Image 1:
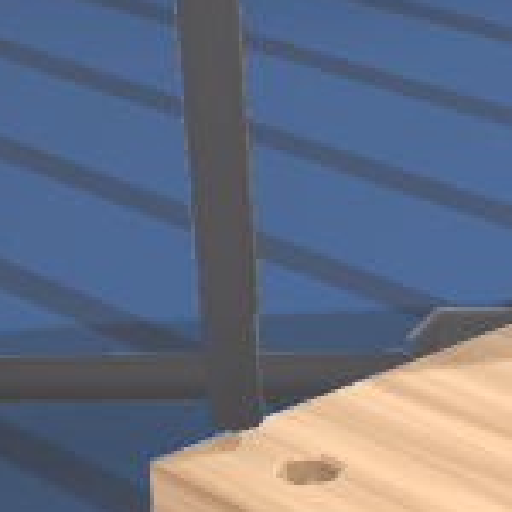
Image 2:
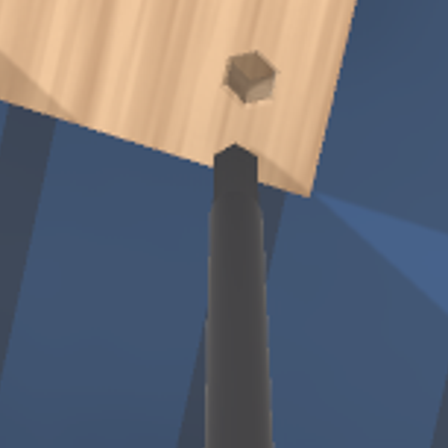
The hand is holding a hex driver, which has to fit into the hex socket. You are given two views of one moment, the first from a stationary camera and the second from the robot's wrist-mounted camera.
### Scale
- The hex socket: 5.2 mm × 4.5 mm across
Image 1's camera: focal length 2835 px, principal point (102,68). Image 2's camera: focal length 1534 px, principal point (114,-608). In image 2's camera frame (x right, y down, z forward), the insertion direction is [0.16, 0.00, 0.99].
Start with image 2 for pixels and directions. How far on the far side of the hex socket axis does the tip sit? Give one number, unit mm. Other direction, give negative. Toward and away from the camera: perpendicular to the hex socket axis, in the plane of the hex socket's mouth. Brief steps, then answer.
Image 2: tip at (235,166), hex socket at (250,80)
Image 1: tip at (236,419), hex socket at (307,468)
Let g be the gap along the axis, d the offset away from image 2's camera, and s the offset to the right in image 2
s ≈ -0.1 mm
In image 2 it looks 7.9 mm out along the axis: 0.41 g + 0.91 d = 7.9
In image 1 it looks 3.9 mm out along the axis: 0.9 g + 0.31 d - 0.3 s = 3.9
Solving: g = 1.6 mm, d = 8.0 mm
So: 8.0

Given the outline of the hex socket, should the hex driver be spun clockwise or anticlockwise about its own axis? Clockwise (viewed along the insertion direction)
Clockwise

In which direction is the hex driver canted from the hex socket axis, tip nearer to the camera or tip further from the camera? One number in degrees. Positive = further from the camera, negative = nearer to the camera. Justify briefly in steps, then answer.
If it were straight, the hex driver would be seen about 27° from end-on
It's seen about 25° from end-on
Its tail end leans 27 - 25 = 2° nearer to the camera, so its tip points further from the camera
So: 2
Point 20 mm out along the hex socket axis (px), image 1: (300,224)
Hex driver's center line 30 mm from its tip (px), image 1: (211,69)
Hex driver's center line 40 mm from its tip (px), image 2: (238,428)
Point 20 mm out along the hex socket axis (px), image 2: (233,183)
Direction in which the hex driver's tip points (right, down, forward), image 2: [0.07, 0.03, 1.00]
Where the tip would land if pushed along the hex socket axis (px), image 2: (236,158)
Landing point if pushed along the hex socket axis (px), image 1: (237,438)

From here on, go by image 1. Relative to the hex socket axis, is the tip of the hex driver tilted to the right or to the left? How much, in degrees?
Right, 2°

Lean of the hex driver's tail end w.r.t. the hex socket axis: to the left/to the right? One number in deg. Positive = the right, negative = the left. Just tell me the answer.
-2

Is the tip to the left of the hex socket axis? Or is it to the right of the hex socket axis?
Left
